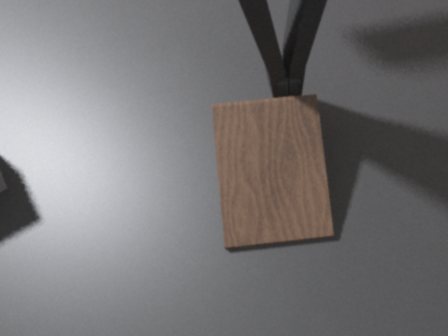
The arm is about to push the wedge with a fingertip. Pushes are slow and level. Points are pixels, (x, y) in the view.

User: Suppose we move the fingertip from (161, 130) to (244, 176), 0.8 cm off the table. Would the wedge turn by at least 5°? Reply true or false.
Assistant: true
